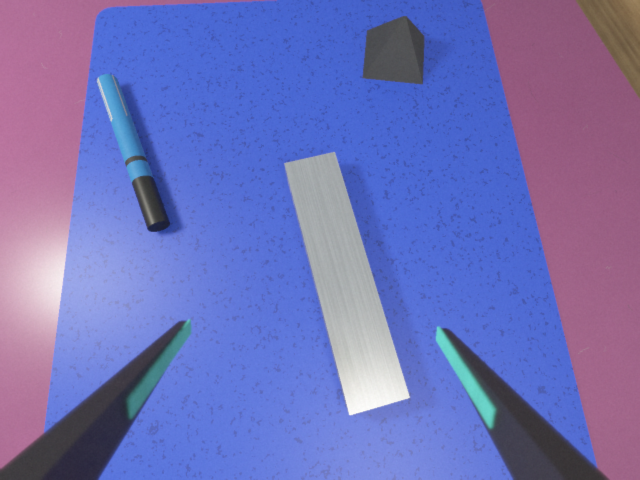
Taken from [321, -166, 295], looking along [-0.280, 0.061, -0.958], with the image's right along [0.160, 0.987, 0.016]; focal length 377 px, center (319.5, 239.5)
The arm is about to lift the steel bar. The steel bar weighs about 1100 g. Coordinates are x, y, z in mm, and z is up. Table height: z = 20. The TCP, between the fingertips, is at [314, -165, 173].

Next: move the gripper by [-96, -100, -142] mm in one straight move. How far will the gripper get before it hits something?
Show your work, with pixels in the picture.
Path of the gripper's tip: [314, 329] to [158, 229]
Height above the table: 153 mm to 11 mm
Nothing is in the way.
Answer: All the way

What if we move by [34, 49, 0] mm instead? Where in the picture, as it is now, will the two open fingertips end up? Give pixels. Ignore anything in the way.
[366, 414] and [624, 421]

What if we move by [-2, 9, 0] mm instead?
[220, 316] and [463, 323]

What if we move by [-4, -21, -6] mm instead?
[132, 327] and [365, 333]

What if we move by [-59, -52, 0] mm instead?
[30, 180] and [251, 187]

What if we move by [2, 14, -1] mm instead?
[235, 326] and [478, 333]

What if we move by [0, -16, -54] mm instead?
[193, 340] and [365, 344]

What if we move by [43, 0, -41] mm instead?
[232, 446] and [430, 452]
